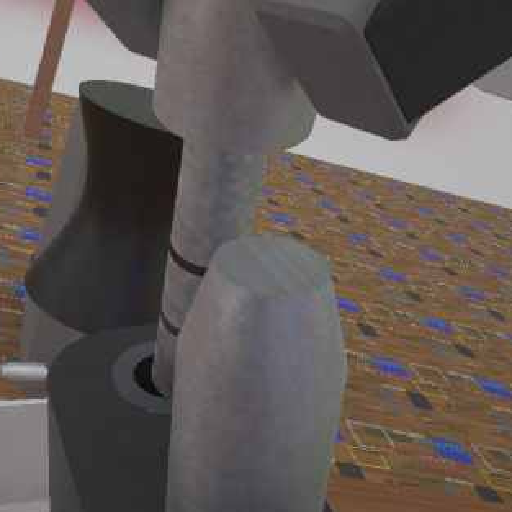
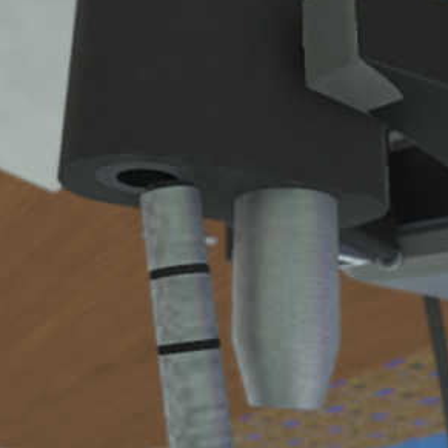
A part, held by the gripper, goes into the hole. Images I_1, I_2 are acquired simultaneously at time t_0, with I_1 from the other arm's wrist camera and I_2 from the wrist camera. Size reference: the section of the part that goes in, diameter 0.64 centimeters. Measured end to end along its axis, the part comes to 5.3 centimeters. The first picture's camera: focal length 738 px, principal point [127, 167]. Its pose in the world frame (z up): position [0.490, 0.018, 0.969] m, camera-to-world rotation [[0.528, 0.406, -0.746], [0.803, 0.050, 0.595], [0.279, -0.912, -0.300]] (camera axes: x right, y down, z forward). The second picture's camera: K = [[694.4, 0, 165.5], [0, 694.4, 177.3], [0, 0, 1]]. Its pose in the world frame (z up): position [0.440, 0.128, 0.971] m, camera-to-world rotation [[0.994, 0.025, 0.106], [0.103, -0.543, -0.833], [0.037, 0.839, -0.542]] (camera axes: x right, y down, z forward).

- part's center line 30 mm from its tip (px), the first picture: [232, 110]
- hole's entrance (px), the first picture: [168, 375]
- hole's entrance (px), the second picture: [147, 178]
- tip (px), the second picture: [168, 185]
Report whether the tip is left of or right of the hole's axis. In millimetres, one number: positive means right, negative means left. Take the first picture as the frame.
1.6
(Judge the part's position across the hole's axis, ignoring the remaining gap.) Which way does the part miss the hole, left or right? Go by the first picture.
right
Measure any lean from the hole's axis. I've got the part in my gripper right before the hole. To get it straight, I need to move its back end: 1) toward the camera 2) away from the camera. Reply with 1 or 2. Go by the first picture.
2
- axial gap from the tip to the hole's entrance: 0.6 mm
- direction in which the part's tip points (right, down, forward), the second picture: [-0.12, -0.96, 0.24]
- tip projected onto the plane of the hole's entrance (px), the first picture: [183, 388]
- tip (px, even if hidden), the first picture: [184, 383]
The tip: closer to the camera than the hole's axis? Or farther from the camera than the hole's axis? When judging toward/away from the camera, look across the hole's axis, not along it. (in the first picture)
closer
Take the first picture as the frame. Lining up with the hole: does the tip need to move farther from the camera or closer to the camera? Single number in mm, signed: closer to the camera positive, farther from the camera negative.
-1.7
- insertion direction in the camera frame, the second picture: [0.05, -0.95, 0.31]
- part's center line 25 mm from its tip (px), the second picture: [199, 429]
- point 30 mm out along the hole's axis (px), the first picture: [186, 80]
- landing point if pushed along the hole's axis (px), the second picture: [168, 180]
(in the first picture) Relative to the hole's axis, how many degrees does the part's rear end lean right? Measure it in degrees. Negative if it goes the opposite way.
4
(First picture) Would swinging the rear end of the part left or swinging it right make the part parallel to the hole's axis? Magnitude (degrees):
left, 4 degrees
